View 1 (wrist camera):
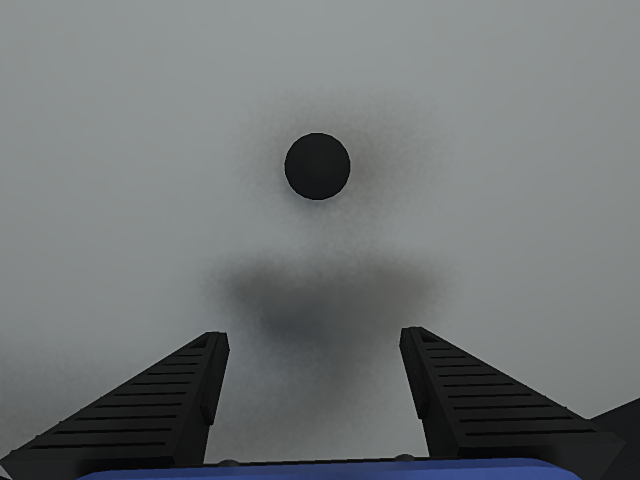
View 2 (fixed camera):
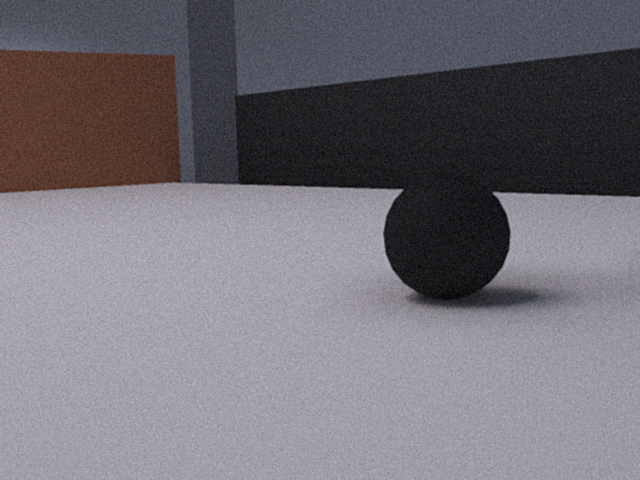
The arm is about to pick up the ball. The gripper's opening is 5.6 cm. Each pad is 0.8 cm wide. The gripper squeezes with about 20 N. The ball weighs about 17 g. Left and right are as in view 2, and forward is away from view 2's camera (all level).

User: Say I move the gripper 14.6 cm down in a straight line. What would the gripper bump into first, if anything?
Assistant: The table
